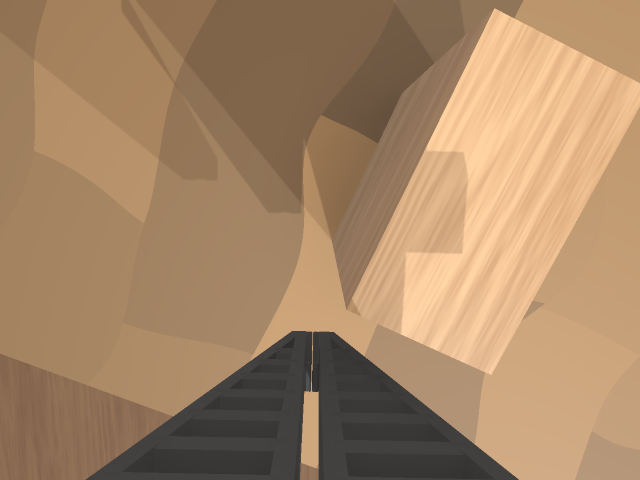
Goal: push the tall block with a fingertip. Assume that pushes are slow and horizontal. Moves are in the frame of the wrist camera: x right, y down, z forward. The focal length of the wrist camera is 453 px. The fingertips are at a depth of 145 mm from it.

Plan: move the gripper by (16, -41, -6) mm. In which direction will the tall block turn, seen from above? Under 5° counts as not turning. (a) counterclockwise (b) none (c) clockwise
c

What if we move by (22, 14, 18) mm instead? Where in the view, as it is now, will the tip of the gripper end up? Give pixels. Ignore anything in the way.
(375, 371)

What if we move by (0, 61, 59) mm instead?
(314, 448)

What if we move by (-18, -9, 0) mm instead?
(255, 314)
